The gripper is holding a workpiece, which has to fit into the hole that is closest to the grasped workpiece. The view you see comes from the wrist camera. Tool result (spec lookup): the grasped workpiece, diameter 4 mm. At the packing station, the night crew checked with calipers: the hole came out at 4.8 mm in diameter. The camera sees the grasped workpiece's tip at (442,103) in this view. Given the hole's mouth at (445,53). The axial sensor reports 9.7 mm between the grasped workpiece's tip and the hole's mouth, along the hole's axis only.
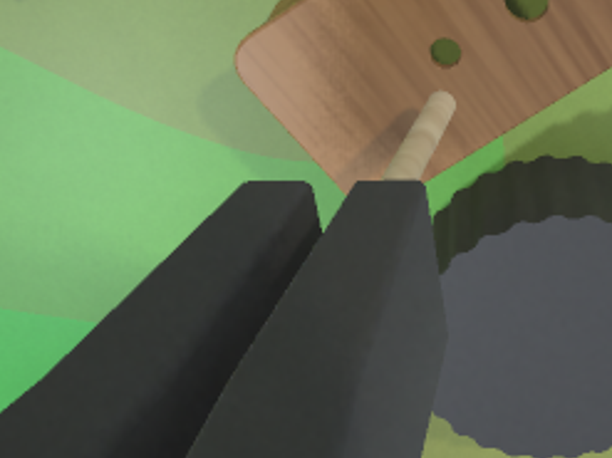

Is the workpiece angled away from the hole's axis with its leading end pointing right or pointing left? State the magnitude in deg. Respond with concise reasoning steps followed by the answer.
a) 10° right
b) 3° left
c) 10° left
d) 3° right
Leading end at (442,103)
20 mm back along its center line: (409,162)
If it were straight, that would be at (439,164)
The difference has a component of 29.6 px left
At about 8.15 px/mm, that's 29.6 / 8.15 = 3.6 mm
Its rear end leans asin(3.6 / 20) = 10° that way, so its leading end points right
=> a
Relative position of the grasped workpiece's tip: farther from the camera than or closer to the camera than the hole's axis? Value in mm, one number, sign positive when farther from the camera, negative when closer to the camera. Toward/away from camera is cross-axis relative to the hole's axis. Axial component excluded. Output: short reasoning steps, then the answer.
Leading end at (442,103), hole at (445,53)
Gap along the axis ≈ 9.7 mm
Pushed straight in, it lands at (443,79)
Its miss has a component of 26.1 px farther from the camera
Scale that way ≈ 6.23 px/mm
Offset = 26.1 / 6.23 = 4.2 mm
=> 4.2
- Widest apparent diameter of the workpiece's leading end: 28 px
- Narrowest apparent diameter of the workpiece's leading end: 25 px
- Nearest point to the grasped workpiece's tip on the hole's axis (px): (444,76)
